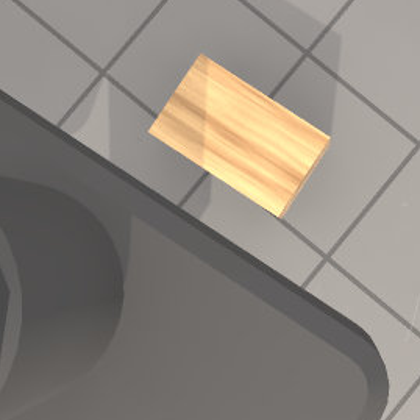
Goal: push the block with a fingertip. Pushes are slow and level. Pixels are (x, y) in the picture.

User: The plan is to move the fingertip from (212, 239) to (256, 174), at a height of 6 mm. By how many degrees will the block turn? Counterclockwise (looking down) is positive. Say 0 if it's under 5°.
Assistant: 11
